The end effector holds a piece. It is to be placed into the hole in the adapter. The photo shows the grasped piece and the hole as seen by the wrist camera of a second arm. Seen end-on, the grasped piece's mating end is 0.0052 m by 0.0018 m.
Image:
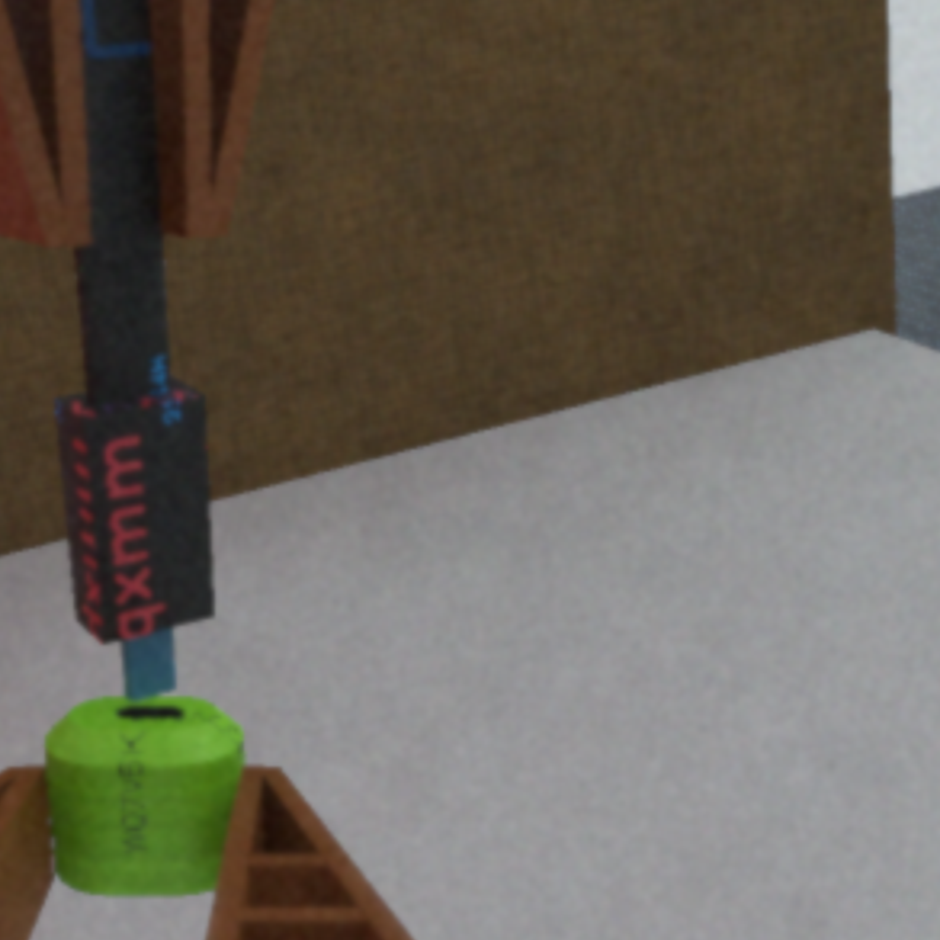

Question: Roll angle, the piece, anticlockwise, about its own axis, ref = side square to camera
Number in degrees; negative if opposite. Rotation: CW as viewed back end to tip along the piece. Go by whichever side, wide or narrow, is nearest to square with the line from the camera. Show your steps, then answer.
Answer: Across its tip, its midline runs from [125, 699] to [175, 685]
Square to the camera, that would run from [123, 694] to [178, 690]
So it's rolled about 24° anticlockwise
Final answer: 24
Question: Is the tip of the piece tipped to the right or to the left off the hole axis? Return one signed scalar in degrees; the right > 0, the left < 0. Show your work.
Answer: Tip at [150, 692]
50 mm back along its center line: [109, 112]
If it were straight, that would be at [118, 106]
The difference has a component of 9.1 px to the left
At about 12.98 px/mm, that's 9.1 / 12.98 = 0.7 mm
Its back end leans asin(0.7 / 50) = 1° that way, so its tip points to the right
Final answer: 1
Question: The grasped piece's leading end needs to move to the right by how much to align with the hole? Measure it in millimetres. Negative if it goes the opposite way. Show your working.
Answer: Tip at [150, 692], hole at [149, 712]
Gap along the axis ≈ 2.0 mm
Pushed straight in, it lands at [152, 712]
Its miss has a component of 2.1 px to the right
Scale that way ≈ 10.75 px/mm
Offset = 2.1 / 10.75 = 0.2 mm
Final answer: -0.2
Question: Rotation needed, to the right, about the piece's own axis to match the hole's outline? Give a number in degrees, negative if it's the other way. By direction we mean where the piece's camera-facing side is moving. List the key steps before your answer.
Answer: Across its tip, its midline runs from [125, 699] to [175, 685]
Matched to the hole, that would run from [123, 692] to [178, 692]
So it's rolled about 31° to the right
Final answer: -31
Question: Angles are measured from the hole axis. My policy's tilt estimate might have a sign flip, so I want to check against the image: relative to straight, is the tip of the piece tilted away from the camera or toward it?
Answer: The tip is tilted away from the camera.
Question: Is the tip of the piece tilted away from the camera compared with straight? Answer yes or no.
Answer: yes
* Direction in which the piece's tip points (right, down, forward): [0.00, 0.86, 0.51]
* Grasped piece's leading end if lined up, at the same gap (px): [148, 692]
